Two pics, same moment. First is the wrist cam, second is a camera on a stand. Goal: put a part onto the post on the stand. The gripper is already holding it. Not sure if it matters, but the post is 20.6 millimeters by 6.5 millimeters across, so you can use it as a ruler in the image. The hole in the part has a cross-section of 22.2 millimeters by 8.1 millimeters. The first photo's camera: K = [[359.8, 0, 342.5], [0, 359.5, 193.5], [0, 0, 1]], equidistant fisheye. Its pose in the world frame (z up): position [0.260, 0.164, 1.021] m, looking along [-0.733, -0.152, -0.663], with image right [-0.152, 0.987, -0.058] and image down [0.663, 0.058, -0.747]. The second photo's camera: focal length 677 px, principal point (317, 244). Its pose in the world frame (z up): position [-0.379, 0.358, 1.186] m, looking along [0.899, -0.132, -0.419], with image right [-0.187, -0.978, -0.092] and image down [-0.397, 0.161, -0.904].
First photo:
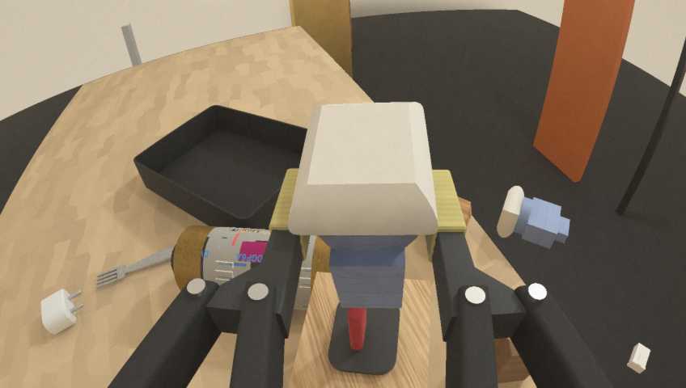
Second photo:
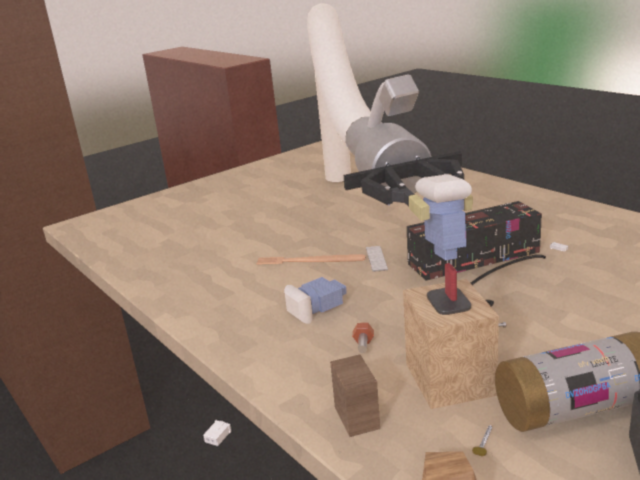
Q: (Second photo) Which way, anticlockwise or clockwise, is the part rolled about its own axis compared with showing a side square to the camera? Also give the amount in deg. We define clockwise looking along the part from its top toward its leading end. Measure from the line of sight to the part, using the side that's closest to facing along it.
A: anticlockwise, 23°

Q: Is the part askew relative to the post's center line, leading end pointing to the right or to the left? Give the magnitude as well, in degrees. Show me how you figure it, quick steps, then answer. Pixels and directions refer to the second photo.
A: Leading end at (445, 255)
50 mm back along its center line: (443, 204)
If it were straight, that would be at (445, 206)
The difference has a component of 1.5 px to the left
At about 1.1 px/mm, that's 1.5 / 1.1 = 1.4 mm
Its top leans asin(1.4 / 50) = 2° that way, so its leading end points to the right
Answer: right, 2°

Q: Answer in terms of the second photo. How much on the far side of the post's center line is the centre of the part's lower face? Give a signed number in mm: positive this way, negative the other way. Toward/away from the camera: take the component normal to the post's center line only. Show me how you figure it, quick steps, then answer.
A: The second photo: leading end at (445, 255), post at (450, 266)
The first photo: leading end at (374, 271), post at (357, 301)
Let g be the gap along the axis, d the offset away from the second photo's camera, and s the offset to the right in the second photo
s ≈ -4.7 mm
In the second photo it looks 10.5 mm out along the axis: 0.89 g + 0.46 d = 10.5
In the first photo it looks 12.2 mm out along the axis: 0.52 g - 0.74 d + 0.43 s = 12.2
Solving: g = 15.9 mm, d = -8.0 mm
Answer: -8.0

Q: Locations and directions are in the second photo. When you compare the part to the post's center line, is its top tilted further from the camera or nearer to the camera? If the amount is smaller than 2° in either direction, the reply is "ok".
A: further

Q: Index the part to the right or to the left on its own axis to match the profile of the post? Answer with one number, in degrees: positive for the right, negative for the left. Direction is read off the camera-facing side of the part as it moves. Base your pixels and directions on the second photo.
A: -4
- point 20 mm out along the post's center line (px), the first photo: (355, 276)
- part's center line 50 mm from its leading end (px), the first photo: (368, 197)
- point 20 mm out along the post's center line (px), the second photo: (450, 248)
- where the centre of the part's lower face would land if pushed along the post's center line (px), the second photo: (445, 270)
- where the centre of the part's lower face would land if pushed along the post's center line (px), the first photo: (374, 292)
